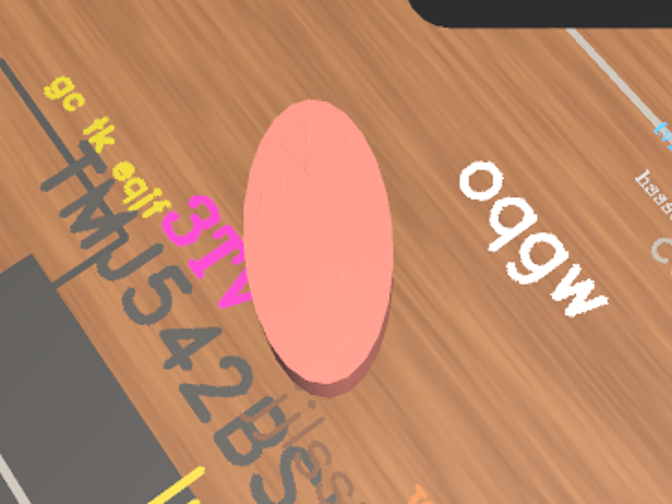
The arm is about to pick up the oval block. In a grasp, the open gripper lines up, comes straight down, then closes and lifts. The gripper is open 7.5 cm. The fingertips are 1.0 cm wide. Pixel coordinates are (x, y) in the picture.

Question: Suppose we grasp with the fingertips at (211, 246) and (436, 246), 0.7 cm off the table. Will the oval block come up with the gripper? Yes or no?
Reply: Yes
